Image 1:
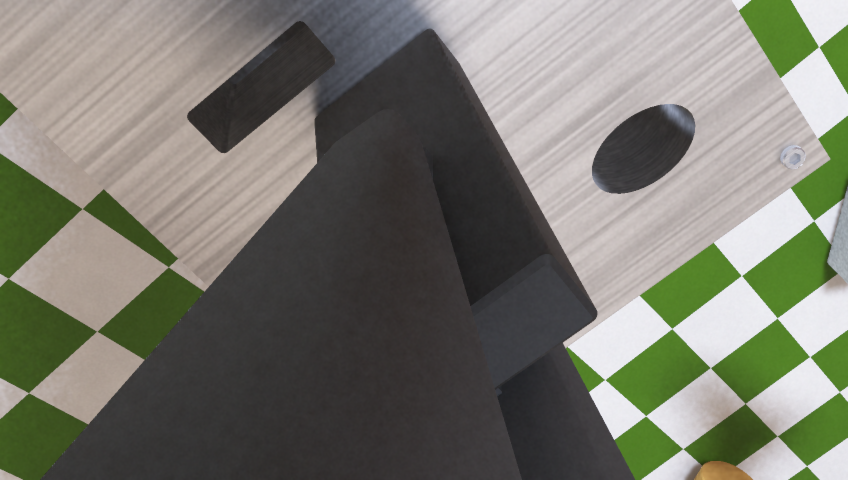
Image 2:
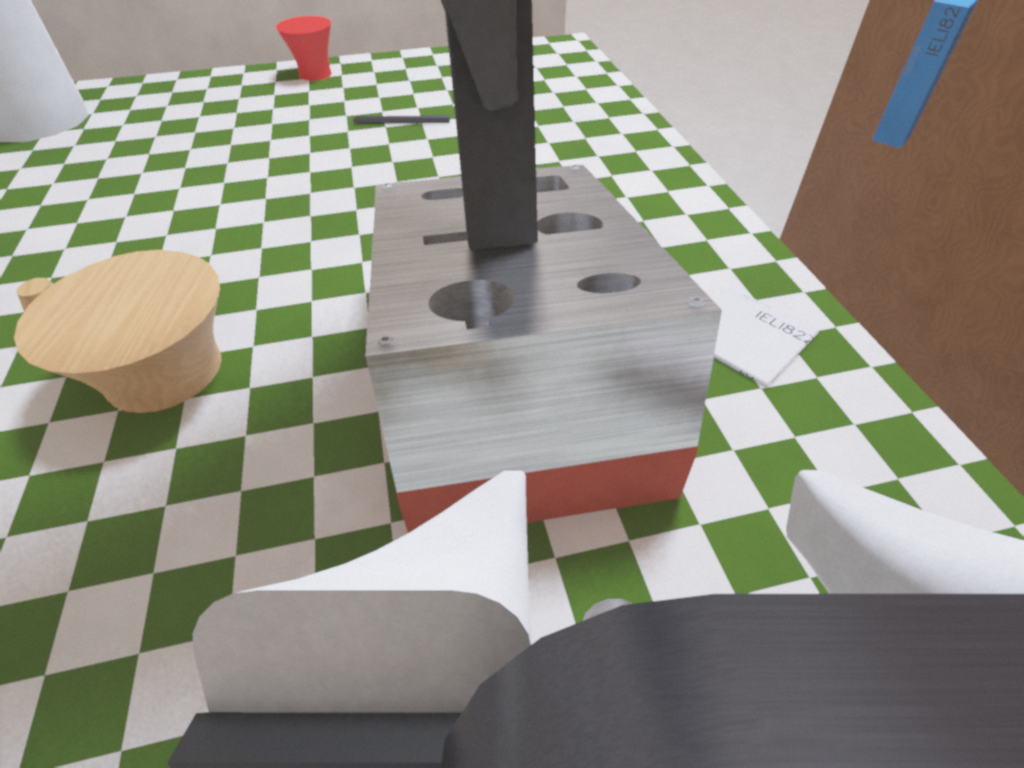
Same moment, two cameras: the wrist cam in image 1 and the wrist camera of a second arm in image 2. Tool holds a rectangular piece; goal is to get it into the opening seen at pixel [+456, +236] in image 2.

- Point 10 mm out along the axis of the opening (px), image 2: (453, 211)
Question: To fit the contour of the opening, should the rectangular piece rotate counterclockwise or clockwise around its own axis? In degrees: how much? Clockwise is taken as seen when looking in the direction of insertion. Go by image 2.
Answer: Counterclockwise, 1°
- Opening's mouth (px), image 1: (260, 88)
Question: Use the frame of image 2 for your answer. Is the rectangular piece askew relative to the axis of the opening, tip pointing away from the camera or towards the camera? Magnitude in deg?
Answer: 0°
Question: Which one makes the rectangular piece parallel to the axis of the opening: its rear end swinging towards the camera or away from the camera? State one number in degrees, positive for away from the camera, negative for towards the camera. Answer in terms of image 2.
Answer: 0
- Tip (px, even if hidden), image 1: (386, 92)
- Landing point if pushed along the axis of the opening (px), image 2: (502, 246)
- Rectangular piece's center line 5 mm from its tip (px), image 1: (389, 102)
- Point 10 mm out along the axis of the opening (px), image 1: (259, 108)
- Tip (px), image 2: (502, 242)
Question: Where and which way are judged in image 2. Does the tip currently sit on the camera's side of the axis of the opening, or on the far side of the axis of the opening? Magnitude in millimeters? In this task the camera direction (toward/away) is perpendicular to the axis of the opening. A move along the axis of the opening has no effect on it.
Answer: Camera's side, 12 mm
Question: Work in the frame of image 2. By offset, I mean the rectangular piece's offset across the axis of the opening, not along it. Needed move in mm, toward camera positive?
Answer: -12 mm
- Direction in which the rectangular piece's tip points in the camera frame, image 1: [-0.12, -0.43, 0.89]
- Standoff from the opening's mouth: 1 mm
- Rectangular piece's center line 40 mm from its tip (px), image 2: (495, 125)
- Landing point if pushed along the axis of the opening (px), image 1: (386, 90)
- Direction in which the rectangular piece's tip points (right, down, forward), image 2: [0.05, 0.81, 0.58]
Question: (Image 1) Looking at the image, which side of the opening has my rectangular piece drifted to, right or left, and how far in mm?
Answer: Right, 21 mm
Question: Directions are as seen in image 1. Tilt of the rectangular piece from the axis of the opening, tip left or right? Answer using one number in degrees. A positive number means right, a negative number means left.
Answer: 0
